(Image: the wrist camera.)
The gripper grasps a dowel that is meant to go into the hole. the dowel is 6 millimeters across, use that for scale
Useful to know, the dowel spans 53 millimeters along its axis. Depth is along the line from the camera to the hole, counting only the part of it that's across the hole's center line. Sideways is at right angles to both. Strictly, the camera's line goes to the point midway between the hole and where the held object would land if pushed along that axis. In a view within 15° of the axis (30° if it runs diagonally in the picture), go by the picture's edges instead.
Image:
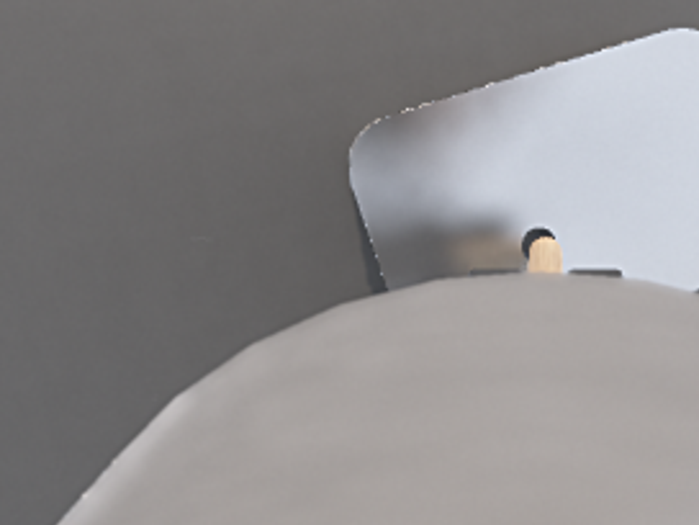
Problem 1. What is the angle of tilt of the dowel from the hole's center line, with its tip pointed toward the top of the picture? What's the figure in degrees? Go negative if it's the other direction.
15
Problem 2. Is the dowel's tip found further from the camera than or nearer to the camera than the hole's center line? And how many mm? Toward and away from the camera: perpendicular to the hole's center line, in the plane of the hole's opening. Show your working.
Tip at (545, 253), hole at (538, 245)
Gap along the axis ≈ 1.0 mm
Pushed straight in, it lands at (544, 252)
Its miss has a component of 8.4 px further from the camera
Scale that way ≈ 5.28 px/mm
Offset = 8.4 / 5.28 = 1.6 mm
Final answer: 1.6 mm further
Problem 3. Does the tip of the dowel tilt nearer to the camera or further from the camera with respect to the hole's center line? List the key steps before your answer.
Tip at (545, 253)
10 mm back along its center line: (545, 270)
If it were straight, that would be at (559, 261)
The difference has a component of 6.8 px nearer to the camera
At about 5.61 px/mm, that's 6.8 / 5.61 = 1.2 mm
Its back end leans asin(1.2 / 10) = 7° that way, so its tip points further from the camera
Final answer: Further
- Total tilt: 17°
